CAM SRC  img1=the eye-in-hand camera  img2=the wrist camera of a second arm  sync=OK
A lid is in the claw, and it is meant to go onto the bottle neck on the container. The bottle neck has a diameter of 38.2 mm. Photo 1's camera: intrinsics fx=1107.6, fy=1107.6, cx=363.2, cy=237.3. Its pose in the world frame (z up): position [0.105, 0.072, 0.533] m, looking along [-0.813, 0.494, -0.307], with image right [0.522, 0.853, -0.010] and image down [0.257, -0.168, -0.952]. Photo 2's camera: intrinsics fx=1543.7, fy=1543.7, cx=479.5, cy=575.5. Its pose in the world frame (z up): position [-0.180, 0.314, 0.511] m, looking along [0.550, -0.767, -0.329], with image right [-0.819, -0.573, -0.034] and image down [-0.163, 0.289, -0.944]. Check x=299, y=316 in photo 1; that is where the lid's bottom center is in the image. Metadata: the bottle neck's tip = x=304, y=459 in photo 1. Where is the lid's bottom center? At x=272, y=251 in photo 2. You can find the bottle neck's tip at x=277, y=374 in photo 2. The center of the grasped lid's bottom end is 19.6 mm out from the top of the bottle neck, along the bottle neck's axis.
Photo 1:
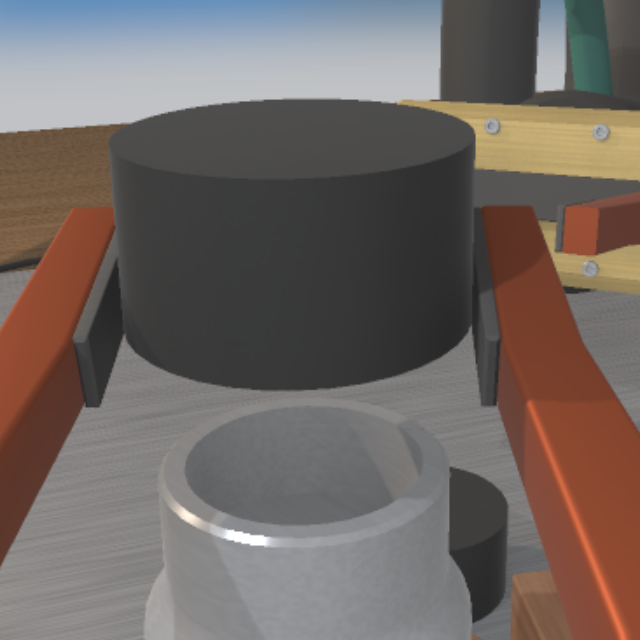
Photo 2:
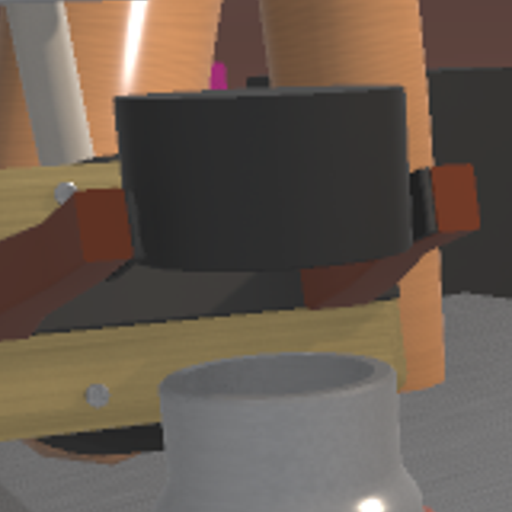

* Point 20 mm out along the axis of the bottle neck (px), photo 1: x=300, y=318
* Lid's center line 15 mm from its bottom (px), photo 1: x=295, y=203
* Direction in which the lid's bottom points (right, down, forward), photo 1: [0.01, 0.95, 0.31]
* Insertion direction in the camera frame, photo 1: [0.01, 0.95, 0.31]
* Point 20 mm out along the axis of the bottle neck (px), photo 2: x=268, y=248
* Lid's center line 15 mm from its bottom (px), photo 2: x=265, y=152
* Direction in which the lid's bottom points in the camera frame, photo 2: [0.03, 0.94, 0.33]
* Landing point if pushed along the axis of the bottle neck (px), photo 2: x=282, y=375
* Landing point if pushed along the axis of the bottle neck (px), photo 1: x=303, y=453
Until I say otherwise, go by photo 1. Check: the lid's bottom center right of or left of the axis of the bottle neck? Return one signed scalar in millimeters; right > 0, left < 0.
0
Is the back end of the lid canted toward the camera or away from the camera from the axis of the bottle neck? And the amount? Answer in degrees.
0 degrees
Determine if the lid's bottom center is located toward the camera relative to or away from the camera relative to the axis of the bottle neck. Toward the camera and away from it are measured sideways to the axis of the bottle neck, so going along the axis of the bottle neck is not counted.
Away
